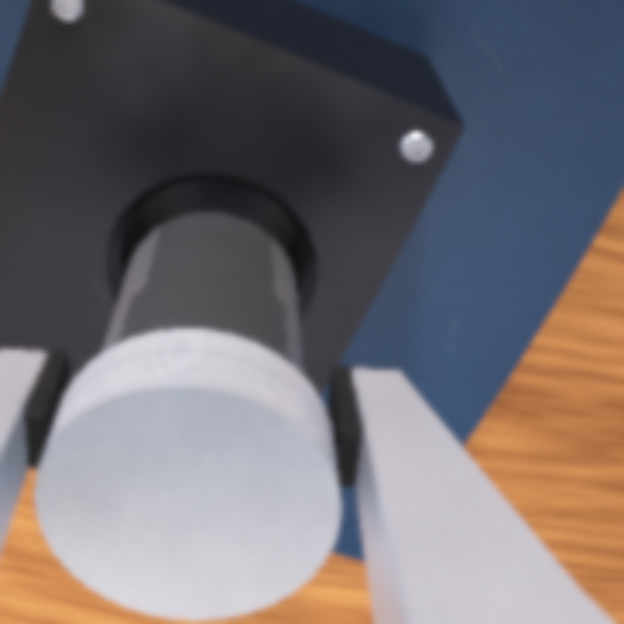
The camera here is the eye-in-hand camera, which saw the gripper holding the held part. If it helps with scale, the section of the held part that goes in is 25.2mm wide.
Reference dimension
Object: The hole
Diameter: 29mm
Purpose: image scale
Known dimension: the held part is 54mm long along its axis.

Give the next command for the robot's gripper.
Swing the held part's back end 5 degrees farther from the camera, pivoting on its leading end. Then push it straight in.
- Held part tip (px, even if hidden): [210, 288]
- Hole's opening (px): [211, 271]
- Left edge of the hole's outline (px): [118, 255]
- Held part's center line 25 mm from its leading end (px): [201, 372]
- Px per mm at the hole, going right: 6.5
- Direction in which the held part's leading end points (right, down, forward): [0.01, -0.24, 0.97]
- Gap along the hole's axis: 4.9 mm
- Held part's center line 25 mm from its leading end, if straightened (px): [194, 385]
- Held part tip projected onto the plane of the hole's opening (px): [213, 272]
